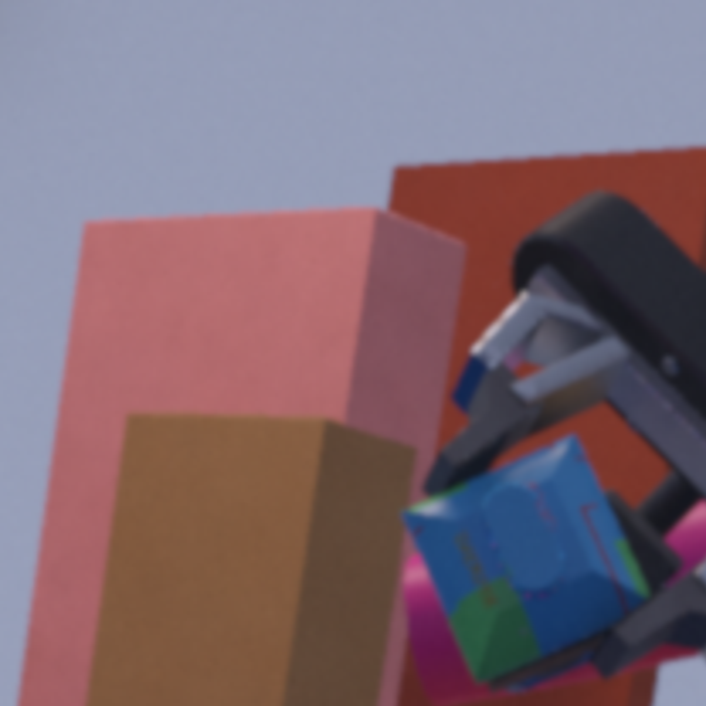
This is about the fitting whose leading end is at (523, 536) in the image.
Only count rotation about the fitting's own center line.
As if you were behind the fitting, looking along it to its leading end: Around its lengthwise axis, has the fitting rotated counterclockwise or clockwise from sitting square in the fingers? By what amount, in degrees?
19° counterclockwise
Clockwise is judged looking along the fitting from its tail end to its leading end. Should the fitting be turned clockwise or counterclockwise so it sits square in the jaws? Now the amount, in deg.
19° clockwise
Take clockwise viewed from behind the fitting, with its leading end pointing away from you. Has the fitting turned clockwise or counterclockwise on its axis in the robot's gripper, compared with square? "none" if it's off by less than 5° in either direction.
counterclockwise
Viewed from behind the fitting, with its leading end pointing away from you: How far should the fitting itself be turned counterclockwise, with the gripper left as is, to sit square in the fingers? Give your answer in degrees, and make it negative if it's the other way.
-19
